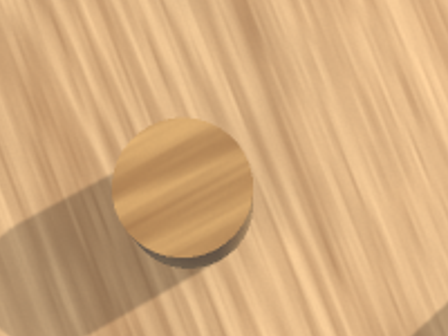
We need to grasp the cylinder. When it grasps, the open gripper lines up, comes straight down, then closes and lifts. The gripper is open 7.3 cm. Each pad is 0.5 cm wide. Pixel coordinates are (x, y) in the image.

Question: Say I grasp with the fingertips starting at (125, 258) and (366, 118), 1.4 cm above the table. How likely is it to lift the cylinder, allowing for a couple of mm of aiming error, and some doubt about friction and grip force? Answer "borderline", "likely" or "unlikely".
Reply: likely
